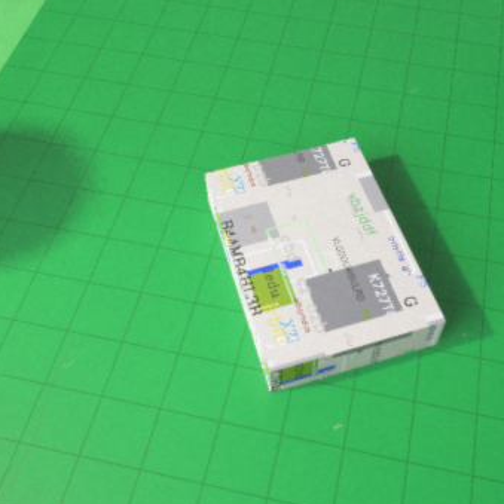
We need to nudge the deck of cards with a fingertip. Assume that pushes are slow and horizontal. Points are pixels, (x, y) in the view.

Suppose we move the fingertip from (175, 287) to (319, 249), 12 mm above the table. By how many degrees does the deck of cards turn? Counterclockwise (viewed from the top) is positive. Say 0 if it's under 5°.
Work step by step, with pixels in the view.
In the view, it goes mostly right.
The center of mass is at (315, 255). Projected to the push's height, it's at (316, 250).
The push's line passes through the center of mass.
Pushing right, through the center of mass, slides it with almost no turn.
Answer: 0
